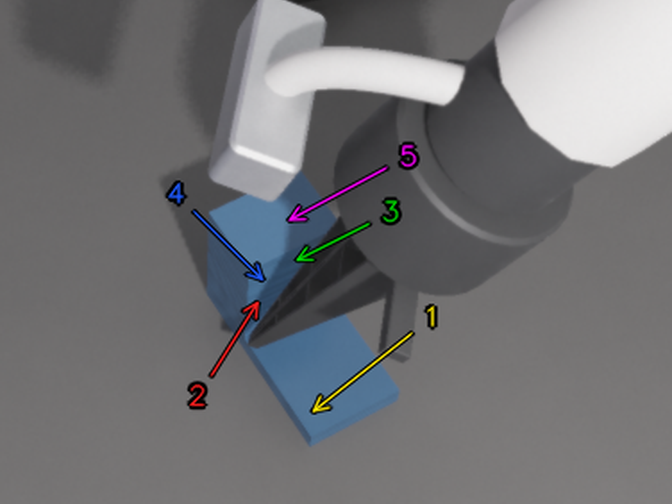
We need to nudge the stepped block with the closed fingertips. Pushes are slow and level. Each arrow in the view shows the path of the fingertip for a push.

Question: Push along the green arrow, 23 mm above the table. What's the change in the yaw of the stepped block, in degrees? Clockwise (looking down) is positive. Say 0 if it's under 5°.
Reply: -7
